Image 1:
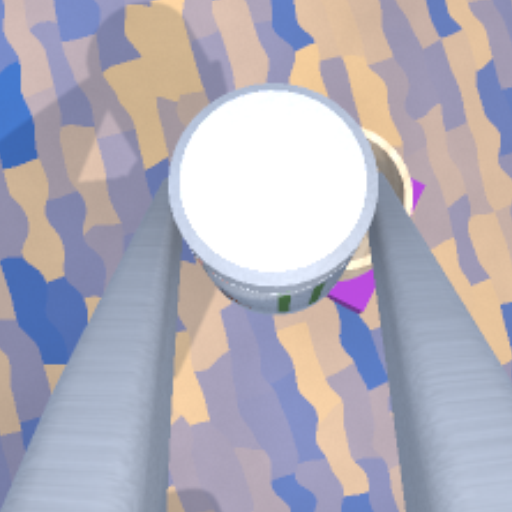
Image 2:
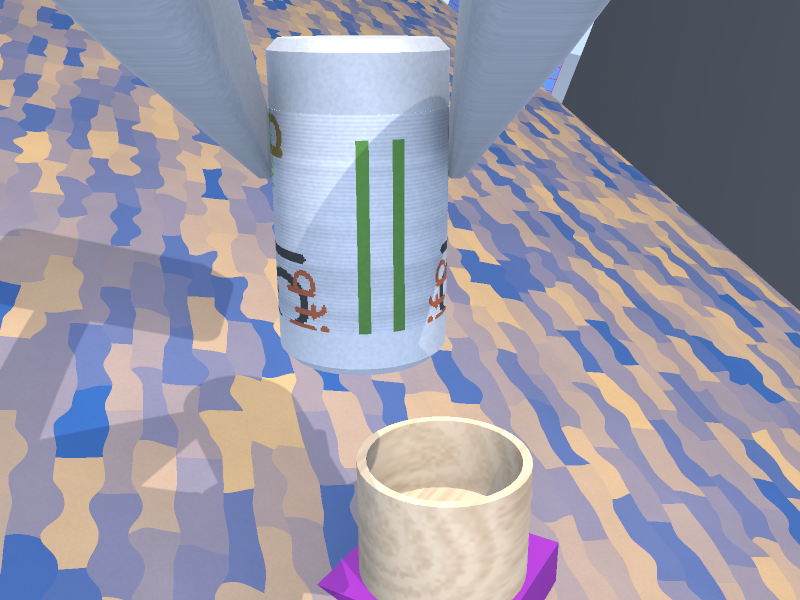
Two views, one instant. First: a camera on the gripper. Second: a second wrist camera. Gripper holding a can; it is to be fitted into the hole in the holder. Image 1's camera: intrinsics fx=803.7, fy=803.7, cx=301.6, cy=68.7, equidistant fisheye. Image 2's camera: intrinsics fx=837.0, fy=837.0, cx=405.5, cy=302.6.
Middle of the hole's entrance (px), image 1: (338, 195)
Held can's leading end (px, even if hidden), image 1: (275, 243)
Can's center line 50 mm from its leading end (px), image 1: (273, 190)
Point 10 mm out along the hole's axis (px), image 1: (340, 187)
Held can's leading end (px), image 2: (363, 346)
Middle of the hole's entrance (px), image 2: (444, 457)
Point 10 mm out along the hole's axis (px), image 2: (445, 418)
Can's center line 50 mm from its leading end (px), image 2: (359, 84)
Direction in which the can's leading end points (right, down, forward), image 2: [0.00, 0.95, 0.32]
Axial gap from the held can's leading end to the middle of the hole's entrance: 0.0353 m
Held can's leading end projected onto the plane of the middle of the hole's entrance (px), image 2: (366, 500)
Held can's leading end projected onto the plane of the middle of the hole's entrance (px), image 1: (276, 263)

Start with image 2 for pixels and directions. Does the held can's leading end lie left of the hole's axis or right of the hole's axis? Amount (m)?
Left, 0.0171 m

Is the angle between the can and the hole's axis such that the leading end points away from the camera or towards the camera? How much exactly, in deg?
Towards, 1.1°

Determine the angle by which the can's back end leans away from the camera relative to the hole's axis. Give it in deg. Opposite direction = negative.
1.1

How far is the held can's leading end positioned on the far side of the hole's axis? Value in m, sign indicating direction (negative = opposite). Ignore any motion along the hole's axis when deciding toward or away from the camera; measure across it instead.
-0.0177

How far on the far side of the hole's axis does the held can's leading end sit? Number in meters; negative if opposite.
-0.0177

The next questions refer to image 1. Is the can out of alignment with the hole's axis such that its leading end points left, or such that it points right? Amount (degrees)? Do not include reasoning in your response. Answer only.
Right, 0.1°
